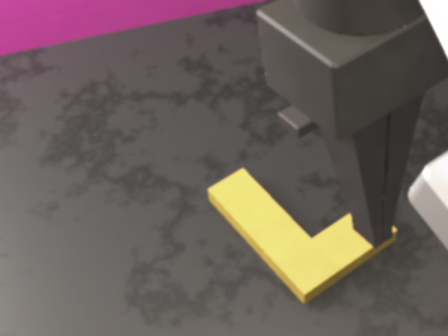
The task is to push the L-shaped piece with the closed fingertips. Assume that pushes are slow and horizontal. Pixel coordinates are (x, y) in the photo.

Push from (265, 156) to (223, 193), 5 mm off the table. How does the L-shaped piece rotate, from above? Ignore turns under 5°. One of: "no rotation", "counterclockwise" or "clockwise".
counterclockwise
